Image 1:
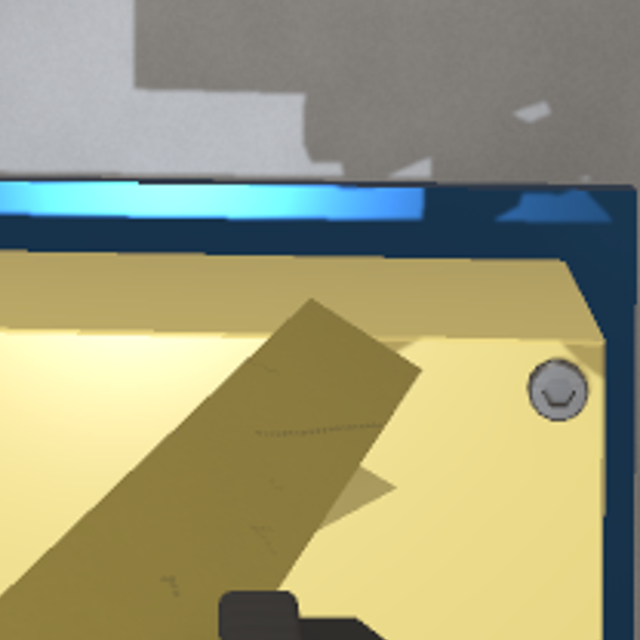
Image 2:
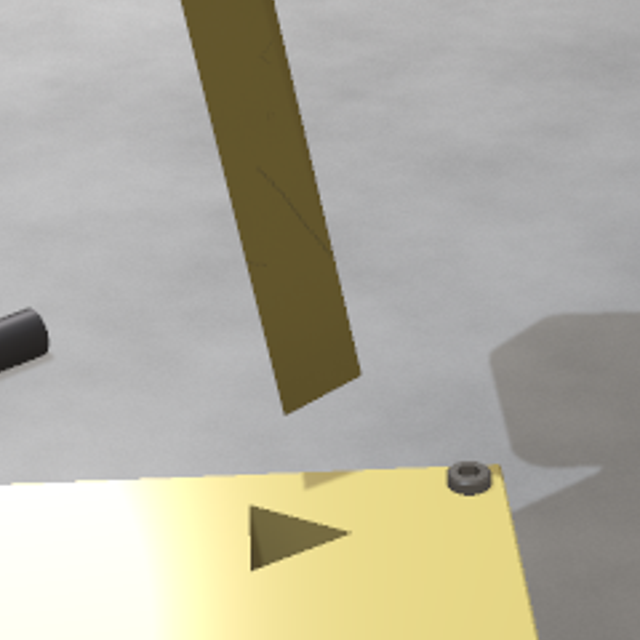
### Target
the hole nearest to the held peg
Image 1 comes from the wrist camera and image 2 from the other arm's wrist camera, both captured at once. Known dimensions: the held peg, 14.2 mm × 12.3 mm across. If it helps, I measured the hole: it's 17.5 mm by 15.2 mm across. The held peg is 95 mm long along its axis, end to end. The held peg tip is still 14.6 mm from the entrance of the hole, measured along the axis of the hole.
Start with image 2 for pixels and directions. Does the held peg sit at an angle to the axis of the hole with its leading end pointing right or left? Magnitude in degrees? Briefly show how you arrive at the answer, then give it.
Leading end at (309, 386)
50 mm back along its center line: (237, 93)
If it were straight, that would be at (299, 80)
The difference has a component of 61.9 px left
At about 6.87 px/mm, that's 61.9 / 6.87 = 9.0 mm
Its tail end leans asin(9.0 / 50) = 10° that way, so its leading end points right
So: right, 10°
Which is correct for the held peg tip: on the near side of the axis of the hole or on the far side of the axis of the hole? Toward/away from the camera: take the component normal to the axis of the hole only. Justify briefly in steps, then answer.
Image 2: leading end at (309, 386), hole at (284, 535)
Image 1: leading end at (347, 364), hole at (310, 485)
Let g be the gap along the axis, d the offset away from image 2's camera, and s the offset to the right in image 2
s ≈ 4.5 mm
In image 2 it looks 21.9 mm out along the axis: 0.84 g + 0.54 d = 21.9
In image 1 it looks -13.2 mm out along the axis: 0.29 g - 0.94 d - 0.15 s = -13.2
Solving: g = 14.6 mm, d = 17.8 mm
So: far side
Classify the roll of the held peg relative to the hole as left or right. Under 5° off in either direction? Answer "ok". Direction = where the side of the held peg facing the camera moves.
ok
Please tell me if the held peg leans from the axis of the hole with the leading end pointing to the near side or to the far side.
far side
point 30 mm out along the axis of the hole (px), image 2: (277, 353)
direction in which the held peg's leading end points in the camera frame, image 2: [0.21, 0.92, 0.34]
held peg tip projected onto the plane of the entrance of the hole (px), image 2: (312, 470)
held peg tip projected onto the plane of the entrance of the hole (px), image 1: (351, 335)
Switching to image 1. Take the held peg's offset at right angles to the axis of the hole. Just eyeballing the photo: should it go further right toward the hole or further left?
It should go further left.
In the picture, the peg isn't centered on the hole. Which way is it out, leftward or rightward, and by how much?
Rightward, 4.8 mm
